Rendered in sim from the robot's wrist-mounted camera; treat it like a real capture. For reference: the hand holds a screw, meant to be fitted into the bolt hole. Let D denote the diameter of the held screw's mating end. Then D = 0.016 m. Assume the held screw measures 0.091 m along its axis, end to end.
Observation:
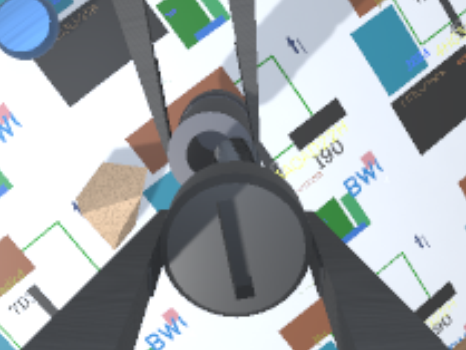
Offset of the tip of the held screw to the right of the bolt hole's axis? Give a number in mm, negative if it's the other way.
9

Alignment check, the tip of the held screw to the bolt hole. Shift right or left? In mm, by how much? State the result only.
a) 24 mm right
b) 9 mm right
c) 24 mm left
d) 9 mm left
d

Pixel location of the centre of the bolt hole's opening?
(210, 154)

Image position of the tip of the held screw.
(236, 159)

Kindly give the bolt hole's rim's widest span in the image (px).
49 px

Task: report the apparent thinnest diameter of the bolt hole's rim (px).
48 px

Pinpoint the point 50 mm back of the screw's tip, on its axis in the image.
(236, 197)

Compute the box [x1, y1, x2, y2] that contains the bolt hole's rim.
[186, 130, 235, 179]

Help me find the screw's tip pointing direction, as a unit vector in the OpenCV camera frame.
[0.00, -0.26, 0.96]

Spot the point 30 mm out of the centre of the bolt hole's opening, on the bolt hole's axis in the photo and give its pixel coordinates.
(206, 173)

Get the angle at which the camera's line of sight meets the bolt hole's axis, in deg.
11°

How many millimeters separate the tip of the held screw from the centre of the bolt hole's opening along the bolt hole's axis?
Can't tell exactly when looking along the axis: probably 0 to 13 mm. A side view would settle it.

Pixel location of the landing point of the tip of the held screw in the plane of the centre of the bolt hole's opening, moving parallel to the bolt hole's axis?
(236, 154)

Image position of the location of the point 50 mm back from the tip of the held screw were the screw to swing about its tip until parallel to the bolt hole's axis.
(236, 197)
